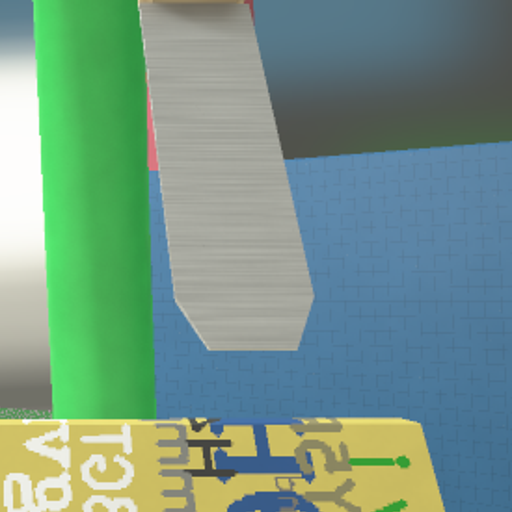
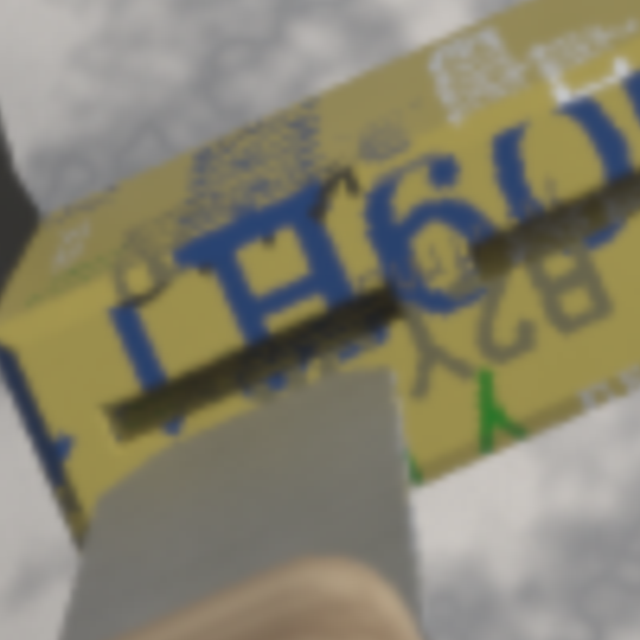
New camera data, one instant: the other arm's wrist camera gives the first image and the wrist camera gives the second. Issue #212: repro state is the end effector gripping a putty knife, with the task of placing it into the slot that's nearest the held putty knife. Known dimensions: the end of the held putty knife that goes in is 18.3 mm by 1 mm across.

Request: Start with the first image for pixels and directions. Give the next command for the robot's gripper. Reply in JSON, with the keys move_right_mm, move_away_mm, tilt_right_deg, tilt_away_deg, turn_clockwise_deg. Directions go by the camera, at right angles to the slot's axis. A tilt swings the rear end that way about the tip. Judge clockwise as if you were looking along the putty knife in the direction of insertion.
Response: {"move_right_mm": -0.2, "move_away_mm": -0.4, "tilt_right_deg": 0, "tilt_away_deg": 0, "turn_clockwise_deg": 0}

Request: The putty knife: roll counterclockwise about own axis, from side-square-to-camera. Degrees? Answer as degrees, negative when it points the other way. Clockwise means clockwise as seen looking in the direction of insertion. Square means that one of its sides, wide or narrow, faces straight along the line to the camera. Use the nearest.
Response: 15.7

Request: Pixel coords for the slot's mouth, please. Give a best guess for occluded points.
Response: (268, 447)

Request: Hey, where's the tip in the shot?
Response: (253, 349)

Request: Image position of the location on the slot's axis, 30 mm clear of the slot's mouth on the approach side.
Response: (234, 249)

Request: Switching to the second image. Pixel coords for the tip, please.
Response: (249, 414)

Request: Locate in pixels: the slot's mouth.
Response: (254, 365)

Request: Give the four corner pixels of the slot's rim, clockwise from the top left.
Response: (103, 411), (388, 283), (404, 319), (118, 448)

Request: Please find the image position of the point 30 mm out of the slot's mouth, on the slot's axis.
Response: (246, 460)

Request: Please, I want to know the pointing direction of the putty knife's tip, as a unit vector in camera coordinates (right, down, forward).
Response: [0.02, 0.09, 1.00]

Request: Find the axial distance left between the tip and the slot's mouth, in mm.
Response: 14.0 mm

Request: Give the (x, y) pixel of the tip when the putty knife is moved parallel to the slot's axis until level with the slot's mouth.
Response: (252, 372)

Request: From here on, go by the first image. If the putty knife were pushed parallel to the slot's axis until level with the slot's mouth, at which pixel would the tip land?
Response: (270, 448)
